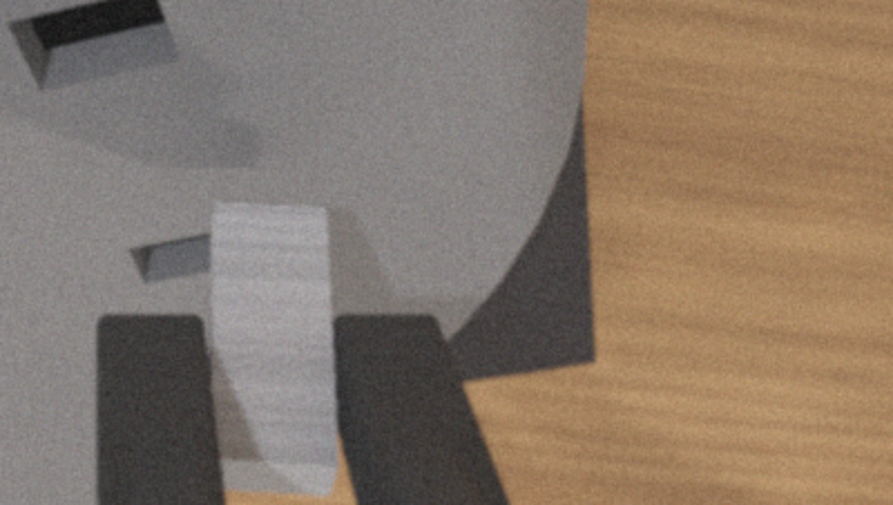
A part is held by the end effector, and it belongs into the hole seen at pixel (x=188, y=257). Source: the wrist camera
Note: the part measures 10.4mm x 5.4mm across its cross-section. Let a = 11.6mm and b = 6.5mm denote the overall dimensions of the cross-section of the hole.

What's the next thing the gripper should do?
Tilt the part's rear end 3 deg right, pivoting on its tip. Turn it 18 deg counterclockwise, as seen from its rear end. Shift the part 8 mm left and 13 mm away from the camera. Then guide it straight in.
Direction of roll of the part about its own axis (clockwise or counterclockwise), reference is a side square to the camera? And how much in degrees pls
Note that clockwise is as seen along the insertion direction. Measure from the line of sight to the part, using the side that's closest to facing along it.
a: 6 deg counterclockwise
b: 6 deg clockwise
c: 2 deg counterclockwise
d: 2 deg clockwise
b
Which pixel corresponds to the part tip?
[267, 222]
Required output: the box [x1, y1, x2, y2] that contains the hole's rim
[127, 228, 248, 284]
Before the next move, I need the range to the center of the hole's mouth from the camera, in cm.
14.1 cm
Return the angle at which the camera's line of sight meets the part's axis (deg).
51 deg
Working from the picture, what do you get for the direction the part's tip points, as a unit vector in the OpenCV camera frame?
[0.07, -0.80, 0.60]
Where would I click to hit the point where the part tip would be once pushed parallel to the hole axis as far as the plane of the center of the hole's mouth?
[263, 173]
